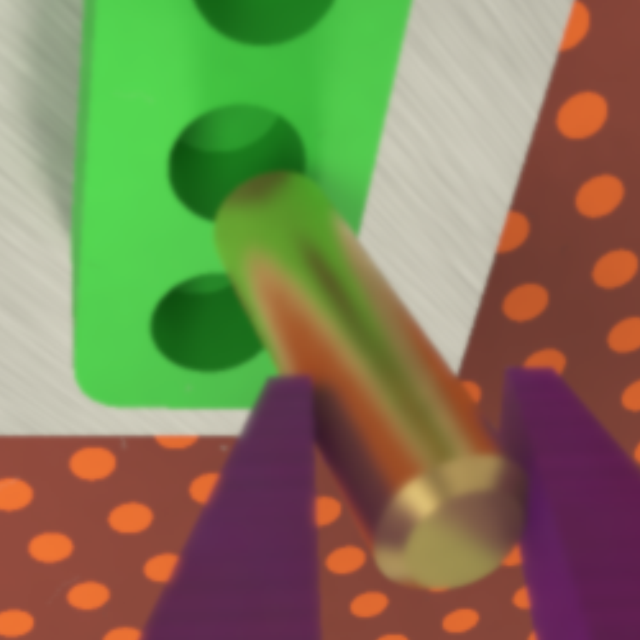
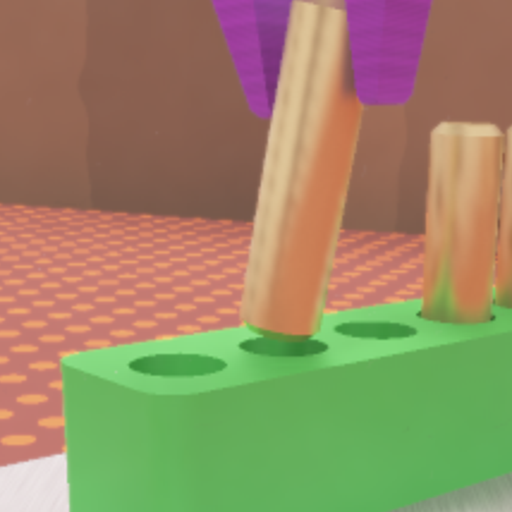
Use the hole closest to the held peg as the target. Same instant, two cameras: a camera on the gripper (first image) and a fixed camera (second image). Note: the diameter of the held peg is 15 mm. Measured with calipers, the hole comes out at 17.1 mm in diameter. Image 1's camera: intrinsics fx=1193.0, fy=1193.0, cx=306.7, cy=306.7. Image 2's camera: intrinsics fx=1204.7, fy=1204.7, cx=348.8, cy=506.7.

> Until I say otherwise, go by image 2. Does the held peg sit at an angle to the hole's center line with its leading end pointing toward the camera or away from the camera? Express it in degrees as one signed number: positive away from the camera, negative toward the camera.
2

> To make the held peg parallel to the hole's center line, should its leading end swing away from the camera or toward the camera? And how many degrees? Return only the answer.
Toward, 2°

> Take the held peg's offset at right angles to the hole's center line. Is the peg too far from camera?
No

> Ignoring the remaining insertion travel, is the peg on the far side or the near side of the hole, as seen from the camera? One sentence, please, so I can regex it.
It is on the near side.

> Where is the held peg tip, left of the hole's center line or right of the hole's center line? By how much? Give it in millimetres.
Left, 1.1 mm

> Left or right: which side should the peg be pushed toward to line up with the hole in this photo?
right

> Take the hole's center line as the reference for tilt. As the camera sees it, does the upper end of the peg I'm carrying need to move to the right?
No
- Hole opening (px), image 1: (237, 166)
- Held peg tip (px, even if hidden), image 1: (268, 220)
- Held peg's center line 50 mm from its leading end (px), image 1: (430, 484)
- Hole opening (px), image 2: (283, 346)
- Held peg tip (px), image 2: (277, 332)
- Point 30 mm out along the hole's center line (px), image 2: (285, 181)
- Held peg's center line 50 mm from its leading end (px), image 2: (330, 43)
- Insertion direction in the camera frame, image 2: [-0.03, 0.94, 0.35]
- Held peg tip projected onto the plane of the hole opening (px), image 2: (277, 353)
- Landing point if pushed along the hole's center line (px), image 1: (264, 202)

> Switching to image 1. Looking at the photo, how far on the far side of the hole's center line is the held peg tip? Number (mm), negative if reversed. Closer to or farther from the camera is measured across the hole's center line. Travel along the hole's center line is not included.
6.0

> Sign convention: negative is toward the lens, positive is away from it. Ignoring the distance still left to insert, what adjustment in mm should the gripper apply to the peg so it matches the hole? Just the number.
-6.0
